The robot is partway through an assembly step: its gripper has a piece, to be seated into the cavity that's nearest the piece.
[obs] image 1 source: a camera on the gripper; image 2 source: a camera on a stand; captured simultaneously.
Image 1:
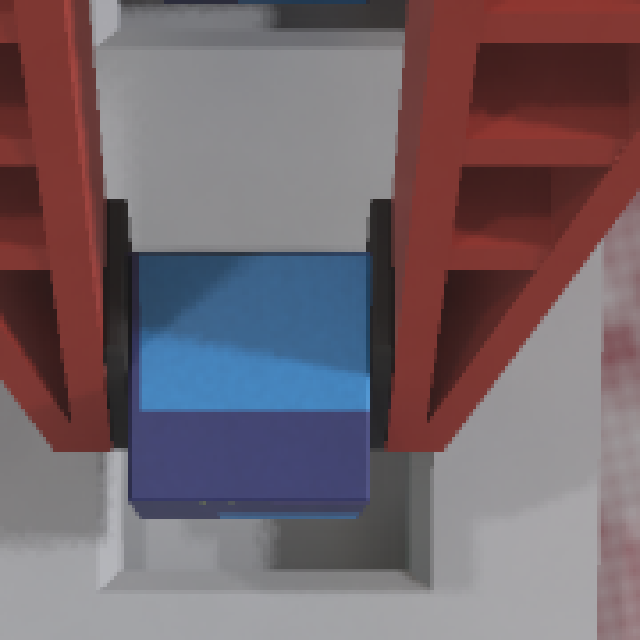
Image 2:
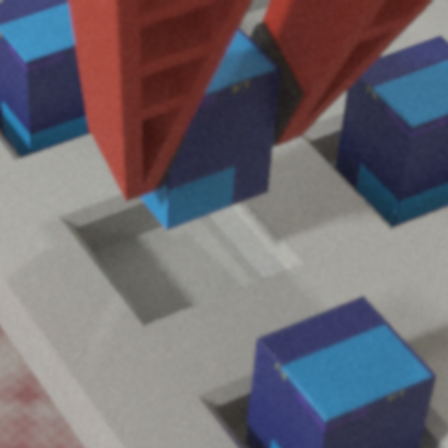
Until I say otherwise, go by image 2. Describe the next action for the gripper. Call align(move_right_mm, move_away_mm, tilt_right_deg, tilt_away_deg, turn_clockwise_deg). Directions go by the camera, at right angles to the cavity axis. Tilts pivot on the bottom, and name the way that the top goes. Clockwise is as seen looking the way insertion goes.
align(-1.1, -0.8, 0, 0, 0)

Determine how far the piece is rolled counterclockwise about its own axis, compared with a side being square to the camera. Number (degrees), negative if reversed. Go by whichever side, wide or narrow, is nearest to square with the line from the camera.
32
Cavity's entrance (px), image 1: (265, 420)
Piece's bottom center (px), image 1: (248, 408)
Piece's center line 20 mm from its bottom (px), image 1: (248, 382)
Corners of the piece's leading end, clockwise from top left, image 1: (139, 296), (358, 296), (357, 519), (140, 519)
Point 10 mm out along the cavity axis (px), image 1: (265, 409)
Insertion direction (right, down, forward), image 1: [0.00, -0.13, 0.99]
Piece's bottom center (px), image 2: (189, 179)
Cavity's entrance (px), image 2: (178, 240)
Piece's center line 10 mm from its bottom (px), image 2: (191, 127)
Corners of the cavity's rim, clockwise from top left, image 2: (73, 219), (207, 170), (287, 261), (148, 315)
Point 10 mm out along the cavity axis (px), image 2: (181, 191)
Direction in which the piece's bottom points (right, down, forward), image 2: [0.05, 0.60, 0.80]
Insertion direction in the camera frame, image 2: [0.05, 0.61, 0.79]
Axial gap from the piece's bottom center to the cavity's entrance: 11.8 mm
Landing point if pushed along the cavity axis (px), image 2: (186, 237)
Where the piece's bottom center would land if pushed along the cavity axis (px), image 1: (249, 421)

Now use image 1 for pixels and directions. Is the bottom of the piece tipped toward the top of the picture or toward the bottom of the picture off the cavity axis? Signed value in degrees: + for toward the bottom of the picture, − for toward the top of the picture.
0
